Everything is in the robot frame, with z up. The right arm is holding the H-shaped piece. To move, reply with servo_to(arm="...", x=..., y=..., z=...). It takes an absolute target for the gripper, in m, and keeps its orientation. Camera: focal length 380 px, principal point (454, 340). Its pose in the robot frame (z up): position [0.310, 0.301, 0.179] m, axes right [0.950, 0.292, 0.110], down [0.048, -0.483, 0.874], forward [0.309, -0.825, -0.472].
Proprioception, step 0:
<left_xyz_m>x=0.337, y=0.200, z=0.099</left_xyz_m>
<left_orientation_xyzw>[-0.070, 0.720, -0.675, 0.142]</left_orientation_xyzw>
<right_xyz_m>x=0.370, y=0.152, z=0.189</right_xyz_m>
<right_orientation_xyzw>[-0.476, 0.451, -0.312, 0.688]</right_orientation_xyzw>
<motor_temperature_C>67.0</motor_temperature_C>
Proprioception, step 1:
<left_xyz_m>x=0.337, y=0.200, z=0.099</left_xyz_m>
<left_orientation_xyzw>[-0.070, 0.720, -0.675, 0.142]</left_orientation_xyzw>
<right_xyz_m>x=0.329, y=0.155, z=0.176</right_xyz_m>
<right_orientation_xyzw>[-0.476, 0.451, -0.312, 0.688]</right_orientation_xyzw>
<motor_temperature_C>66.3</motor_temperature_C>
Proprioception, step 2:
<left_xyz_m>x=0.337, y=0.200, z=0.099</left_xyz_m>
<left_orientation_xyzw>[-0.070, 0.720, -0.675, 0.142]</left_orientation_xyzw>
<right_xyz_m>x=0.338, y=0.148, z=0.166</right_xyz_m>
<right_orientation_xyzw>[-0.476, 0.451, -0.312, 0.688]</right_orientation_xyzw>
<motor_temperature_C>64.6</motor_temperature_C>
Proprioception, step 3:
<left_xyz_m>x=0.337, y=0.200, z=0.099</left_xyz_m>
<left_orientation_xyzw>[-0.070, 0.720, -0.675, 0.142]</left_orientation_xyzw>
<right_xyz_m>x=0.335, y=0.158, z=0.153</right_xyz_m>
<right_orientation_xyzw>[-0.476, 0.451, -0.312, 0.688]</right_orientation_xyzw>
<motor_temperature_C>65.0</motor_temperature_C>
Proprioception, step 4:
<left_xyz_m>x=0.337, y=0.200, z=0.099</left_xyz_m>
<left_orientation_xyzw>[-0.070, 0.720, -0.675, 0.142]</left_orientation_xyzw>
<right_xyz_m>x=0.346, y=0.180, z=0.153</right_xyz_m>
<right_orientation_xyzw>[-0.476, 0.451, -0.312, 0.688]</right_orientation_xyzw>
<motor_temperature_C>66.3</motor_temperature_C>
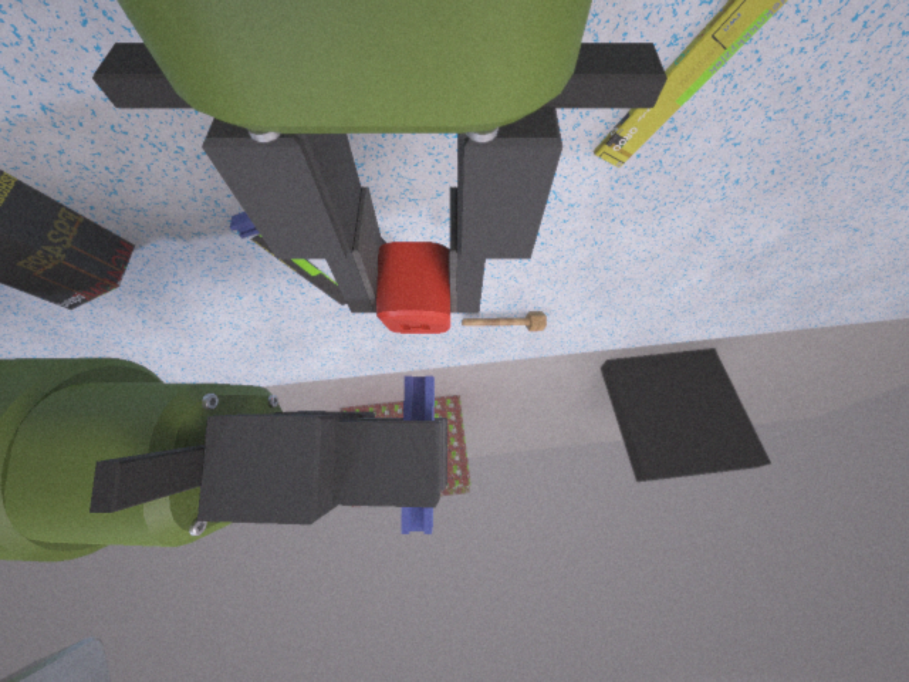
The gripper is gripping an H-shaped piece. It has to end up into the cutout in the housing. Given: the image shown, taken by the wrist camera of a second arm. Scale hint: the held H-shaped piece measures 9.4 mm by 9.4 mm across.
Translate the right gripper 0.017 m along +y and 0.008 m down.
servo_to(arm="right", x=0.346, y=0.197, z=0.145)

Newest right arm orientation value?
[-0.476, 0.451, -0.312, 0.688]
